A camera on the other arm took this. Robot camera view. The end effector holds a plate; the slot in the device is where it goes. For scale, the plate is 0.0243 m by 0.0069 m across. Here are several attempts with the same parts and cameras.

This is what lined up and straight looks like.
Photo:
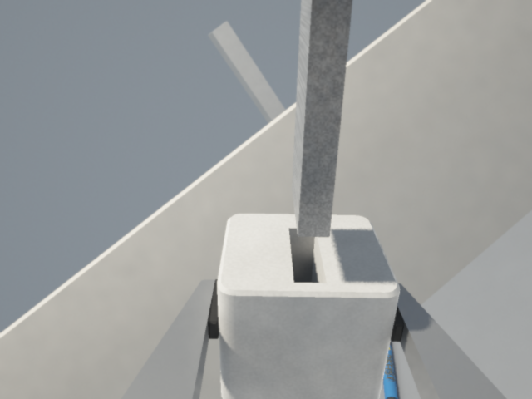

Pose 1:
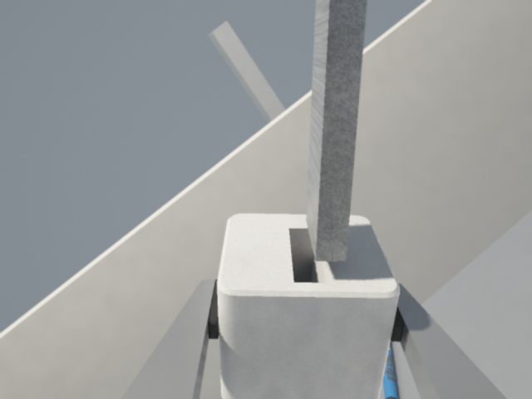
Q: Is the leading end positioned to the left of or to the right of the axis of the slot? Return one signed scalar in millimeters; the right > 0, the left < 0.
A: 4.3
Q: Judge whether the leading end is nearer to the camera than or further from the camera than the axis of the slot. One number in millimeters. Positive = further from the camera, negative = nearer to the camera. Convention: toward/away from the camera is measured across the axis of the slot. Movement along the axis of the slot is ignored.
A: 1.4
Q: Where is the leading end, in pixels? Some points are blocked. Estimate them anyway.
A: [323, 239]

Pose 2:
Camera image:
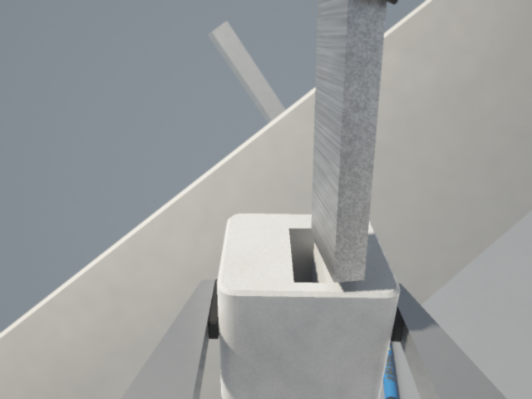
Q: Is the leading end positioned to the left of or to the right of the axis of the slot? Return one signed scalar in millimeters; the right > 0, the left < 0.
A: 7.2
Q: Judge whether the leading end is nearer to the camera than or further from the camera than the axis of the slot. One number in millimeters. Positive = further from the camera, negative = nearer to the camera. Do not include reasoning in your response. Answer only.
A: -2.2
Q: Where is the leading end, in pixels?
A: [334, 255]

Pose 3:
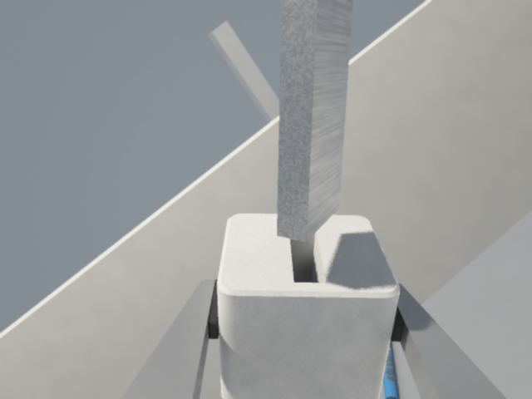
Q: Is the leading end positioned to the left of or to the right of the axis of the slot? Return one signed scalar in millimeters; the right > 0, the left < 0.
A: 0.6
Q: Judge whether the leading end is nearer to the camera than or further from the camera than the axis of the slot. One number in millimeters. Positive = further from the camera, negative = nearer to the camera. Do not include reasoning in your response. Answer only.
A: -2.6
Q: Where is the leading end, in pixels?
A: [310, 221]

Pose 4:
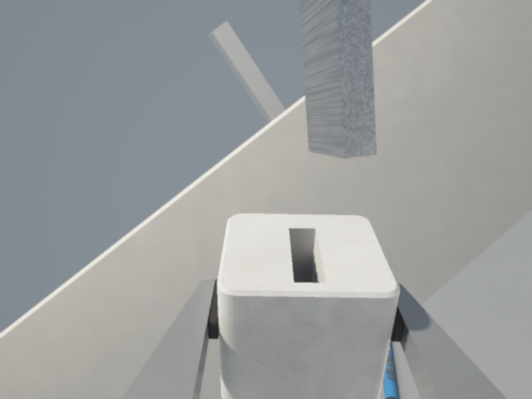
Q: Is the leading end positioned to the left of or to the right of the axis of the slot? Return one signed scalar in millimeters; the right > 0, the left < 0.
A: 5.8
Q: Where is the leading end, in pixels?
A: [338, 153]

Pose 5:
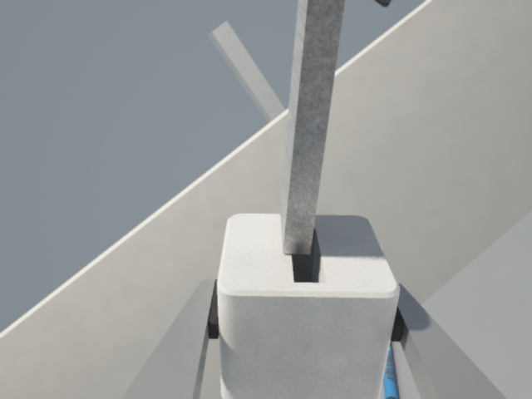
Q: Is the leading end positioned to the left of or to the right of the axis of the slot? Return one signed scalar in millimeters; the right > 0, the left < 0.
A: -3.6
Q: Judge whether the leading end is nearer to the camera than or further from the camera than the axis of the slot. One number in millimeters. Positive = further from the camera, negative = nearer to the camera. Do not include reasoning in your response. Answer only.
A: 10.5
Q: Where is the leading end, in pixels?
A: [293, 228]

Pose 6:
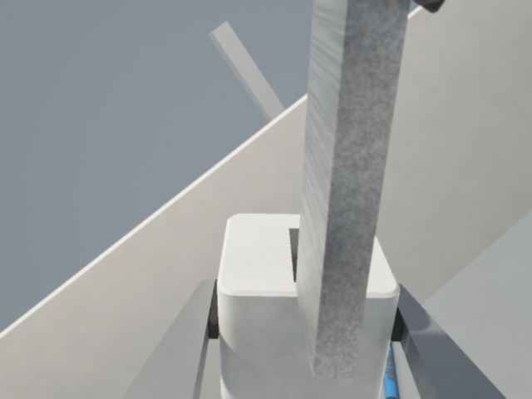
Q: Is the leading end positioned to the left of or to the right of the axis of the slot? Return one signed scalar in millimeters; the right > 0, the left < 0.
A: 4.6
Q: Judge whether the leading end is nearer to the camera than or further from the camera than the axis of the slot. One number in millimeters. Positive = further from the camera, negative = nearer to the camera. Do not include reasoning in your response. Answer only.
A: -28.6
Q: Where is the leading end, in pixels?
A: [320, 327]

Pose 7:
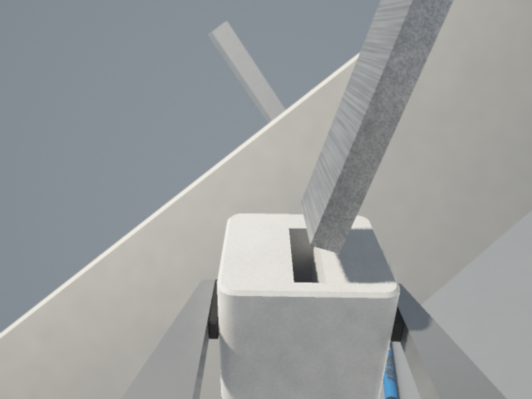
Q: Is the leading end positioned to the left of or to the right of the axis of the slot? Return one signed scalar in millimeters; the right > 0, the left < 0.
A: 2.5
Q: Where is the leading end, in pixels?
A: [317, 226]
